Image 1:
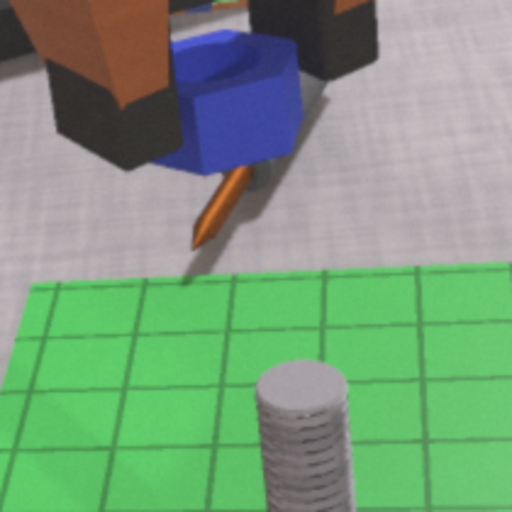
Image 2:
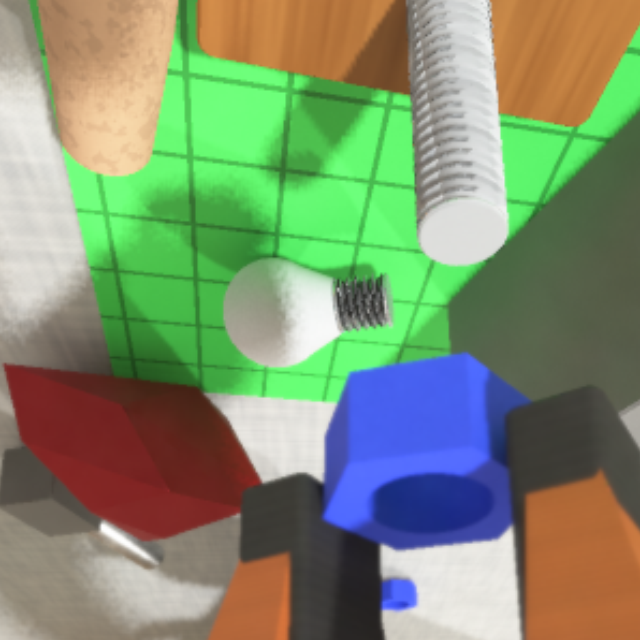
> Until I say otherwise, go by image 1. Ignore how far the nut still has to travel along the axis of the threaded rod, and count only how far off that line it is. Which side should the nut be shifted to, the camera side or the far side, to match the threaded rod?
The camera side, 9.1 mm.
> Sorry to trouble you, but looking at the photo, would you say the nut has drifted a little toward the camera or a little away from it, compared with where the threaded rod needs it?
away
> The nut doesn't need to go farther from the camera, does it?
No, it doesn't.
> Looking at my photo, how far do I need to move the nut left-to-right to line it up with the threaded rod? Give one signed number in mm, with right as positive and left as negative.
+7.0 mm
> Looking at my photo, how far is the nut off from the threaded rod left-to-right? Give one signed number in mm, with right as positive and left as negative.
-7.0 mm
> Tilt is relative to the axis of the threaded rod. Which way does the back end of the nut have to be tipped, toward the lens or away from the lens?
Toward the lens
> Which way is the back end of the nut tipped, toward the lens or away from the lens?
Away from the lens
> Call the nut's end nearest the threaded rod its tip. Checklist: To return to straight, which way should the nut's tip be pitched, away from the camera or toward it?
The tip should be pitched 4° away from the camera.
